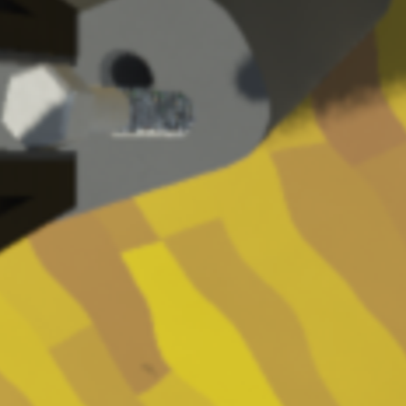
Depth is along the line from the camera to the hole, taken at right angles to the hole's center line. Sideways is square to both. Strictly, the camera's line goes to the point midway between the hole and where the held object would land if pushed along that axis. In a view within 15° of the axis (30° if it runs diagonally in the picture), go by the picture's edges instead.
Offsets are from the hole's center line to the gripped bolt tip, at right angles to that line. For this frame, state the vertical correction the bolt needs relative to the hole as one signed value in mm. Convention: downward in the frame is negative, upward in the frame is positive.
+6.8 mm
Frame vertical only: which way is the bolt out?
Toward the bottom
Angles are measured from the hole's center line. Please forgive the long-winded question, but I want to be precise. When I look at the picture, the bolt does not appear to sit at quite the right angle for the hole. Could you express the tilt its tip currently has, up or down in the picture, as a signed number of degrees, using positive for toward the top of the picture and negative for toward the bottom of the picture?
-21°
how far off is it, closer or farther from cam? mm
closer, 9.7 mm
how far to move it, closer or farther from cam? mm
farther, 9.7 mm
